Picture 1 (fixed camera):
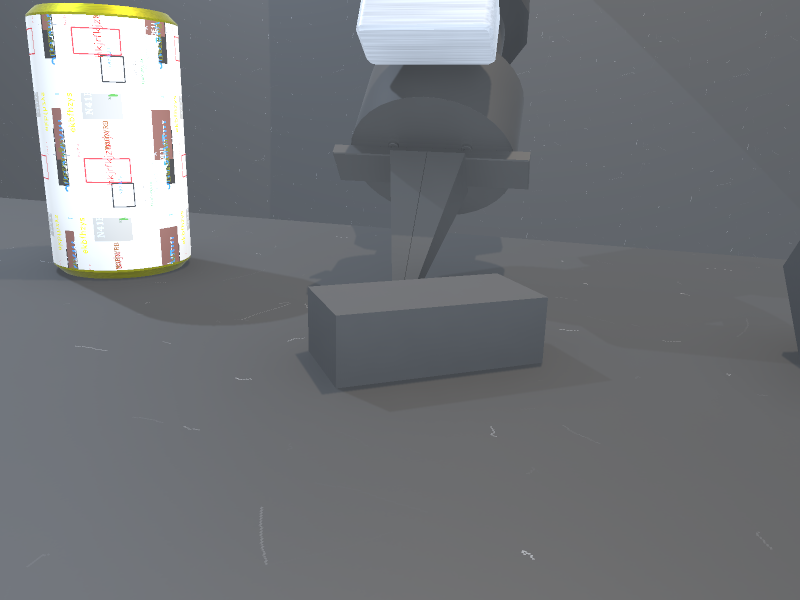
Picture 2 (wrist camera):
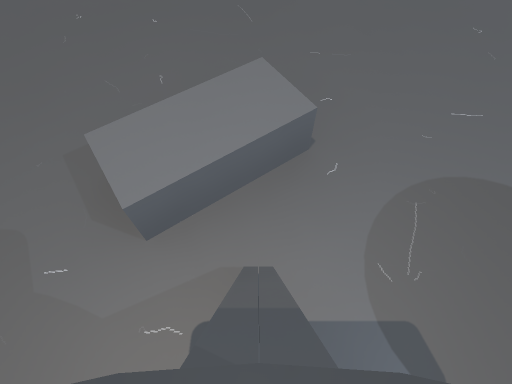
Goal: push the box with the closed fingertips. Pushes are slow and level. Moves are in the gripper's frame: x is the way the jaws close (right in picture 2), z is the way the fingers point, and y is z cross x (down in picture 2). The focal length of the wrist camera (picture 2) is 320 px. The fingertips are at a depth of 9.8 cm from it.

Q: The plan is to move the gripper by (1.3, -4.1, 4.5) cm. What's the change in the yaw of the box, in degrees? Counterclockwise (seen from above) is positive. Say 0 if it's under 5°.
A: 16
